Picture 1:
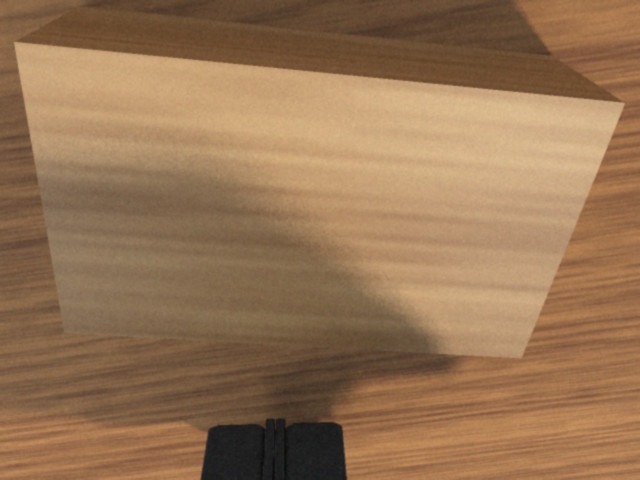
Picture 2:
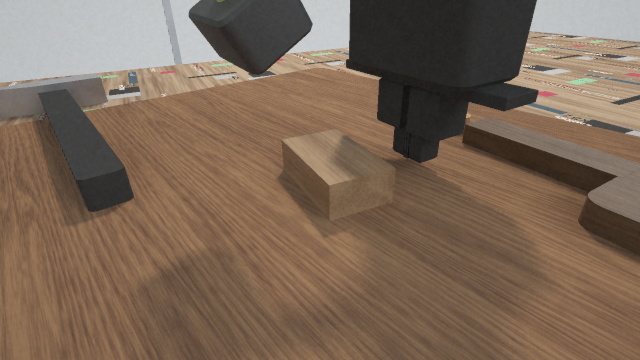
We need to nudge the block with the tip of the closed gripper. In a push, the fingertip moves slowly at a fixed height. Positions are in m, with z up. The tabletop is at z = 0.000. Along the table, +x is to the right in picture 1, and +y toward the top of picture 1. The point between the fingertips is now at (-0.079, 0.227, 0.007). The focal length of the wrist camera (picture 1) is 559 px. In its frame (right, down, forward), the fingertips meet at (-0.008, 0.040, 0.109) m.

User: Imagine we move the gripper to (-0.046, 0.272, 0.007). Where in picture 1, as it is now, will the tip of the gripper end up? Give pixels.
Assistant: (478, 249)

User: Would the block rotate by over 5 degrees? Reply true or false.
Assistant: true
